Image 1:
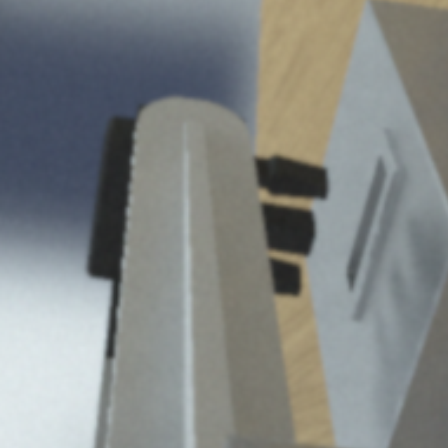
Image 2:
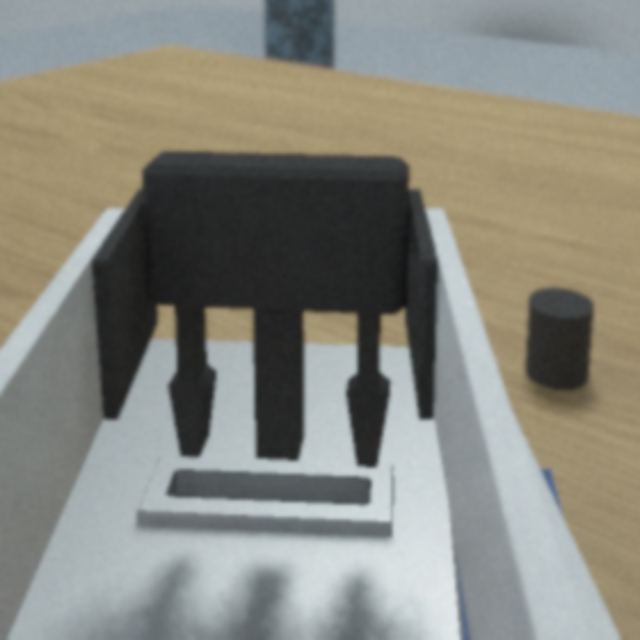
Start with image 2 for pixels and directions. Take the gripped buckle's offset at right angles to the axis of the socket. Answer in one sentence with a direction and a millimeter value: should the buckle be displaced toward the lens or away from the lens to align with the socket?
It should be displaced 7.9 mm away from the lens.

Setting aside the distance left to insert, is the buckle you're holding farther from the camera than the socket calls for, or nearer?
Nearer

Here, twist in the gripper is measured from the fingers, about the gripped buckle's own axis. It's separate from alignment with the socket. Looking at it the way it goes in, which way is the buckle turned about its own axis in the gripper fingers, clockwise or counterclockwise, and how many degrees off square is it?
5° clockwise

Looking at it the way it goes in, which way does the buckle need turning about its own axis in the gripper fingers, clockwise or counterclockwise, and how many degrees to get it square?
5° counterclockwise

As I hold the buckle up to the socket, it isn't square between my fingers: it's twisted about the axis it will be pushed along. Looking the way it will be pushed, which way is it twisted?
Clockwise

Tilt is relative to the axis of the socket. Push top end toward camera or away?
toward

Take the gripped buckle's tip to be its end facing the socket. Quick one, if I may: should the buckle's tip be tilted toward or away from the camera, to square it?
Away

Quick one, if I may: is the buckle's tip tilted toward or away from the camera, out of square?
Toward

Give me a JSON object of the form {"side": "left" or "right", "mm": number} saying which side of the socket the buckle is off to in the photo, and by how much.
{"side": "right", "mm": 1.7}

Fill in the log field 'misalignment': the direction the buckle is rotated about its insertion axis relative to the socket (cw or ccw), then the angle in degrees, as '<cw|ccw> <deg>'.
cw 2
